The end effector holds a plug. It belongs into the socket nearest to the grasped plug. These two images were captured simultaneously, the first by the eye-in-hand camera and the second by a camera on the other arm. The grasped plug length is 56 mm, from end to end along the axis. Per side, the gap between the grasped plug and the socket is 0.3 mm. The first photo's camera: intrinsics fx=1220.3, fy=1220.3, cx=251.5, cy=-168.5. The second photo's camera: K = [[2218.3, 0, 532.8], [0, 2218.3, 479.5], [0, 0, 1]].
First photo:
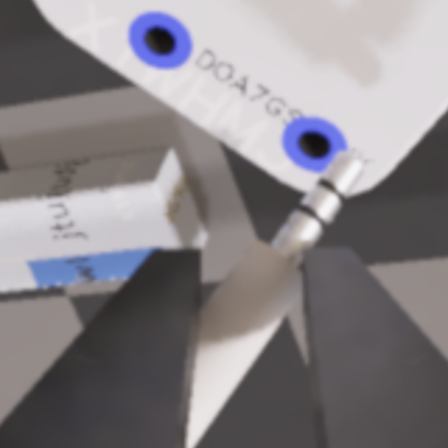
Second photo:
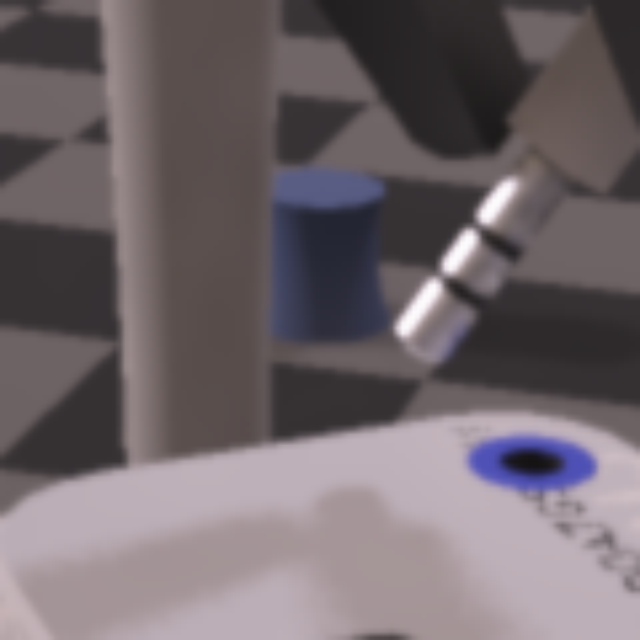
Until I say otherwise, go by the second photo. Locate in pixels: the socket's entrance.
[532, 462]
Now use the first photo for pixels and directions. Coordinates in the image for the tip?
[353, 159]
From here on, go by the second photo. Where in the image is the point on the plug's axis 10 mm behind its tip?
[515, 212]
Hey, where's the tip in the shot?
[415, 349]
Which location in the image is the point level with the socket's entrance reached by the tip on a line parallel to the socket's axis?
[412, 464]
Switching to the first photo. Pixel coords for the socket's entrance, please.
[314, 144]
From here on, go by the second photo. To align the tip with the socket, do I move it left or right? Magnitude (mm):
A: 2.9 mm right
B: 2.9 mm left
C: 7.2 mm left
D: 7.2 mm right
D
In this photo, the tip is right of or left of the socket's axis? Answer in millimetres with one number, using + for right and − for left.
-7.2
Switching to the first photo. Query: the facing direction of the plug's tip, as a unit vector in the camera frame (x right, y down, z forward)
[0.59, -0.63, 0.50]
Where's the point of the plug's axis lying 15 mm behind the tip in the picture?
[272, 271]
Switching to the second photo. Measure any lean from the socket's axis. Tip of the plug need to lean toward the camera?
No
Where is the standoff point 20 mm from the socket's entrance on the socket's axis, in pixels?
[549, 142]
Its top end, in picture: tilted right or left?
right
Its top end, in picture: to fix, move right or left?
left
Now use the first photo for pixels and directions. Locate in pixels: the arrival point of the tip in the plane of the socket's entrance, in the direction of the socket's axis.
[364, 119]
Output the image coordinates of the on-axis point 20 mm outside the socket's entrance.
[275, 263]
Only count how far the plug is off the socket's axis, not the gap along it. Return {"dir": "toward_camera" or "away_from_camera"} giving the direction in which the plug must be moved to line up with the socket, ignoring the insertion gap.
{"dir": "away_from_camera"}
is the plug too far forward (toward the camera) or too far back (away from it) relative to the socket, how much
too far forward, 5.7 mm
